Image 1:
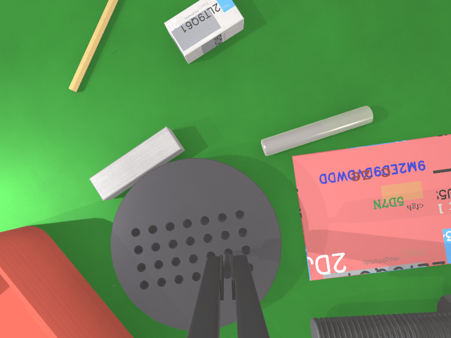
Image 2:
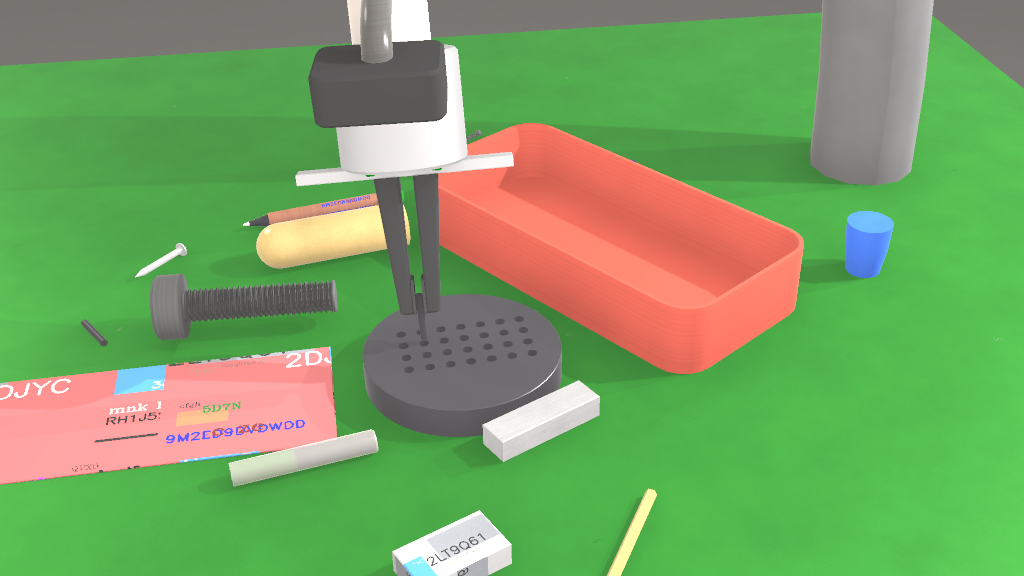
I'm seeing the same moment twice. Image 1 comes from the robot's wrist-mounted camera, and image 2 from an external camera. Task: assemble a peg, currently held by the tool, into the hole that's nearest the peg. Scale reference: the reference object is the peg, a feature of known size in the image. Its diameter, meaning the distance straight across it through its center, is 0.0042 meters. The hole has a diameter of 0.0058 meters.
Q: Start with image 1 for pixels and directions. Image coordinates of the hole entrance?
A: (228, 253)
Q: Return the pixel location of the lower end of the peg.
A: (227, 255)
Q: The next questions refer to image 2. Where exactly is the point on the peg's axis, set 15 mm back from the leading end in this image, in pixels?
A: (421, 315)
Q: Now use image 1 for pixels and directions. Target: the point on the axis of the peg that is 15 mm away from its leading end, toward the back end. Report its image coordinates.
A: (227, 264)
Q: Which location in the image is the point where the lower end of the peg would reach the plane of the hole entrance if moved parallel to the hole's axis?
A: (227, 254)
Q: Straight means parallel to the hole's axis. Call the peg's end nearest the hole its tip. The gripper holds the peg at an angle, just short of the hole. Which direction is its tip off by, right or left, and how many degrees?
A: Left, 3 degrees
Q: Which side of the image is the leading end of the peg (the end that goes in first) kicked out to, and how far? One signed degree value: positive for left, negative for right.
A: 3°
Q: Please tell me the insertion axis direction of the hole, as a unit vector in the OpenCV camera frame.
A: [0.04, 0.02, 1.00]
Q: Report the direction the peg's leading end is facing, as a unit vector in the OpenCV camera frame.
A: [-0.01, 0.00, 1.00]
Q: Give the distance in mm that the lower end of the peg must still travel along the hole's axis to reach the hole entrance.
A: 3 mm
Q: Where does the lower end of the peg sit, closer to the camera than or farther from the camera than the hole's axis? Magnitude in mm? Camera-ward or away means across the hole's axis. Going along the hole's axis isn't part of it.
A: 1 mm farther
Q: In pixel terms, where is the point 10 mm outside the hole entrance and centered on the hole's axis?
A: (227, 258)
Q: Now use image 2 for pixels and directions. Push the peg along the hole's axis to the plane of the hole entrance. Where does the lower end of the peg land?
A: (424, 342)
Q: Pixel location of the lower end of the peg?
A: (424, 337)
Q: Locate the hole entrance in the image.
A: (423, 343)
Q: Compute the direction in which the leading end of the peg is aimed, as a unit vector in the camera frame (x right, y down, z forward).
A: [0.07, 0.85, 0.53]
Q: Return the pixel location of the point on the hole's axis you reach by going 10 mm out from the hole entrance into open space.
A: (422, 328)
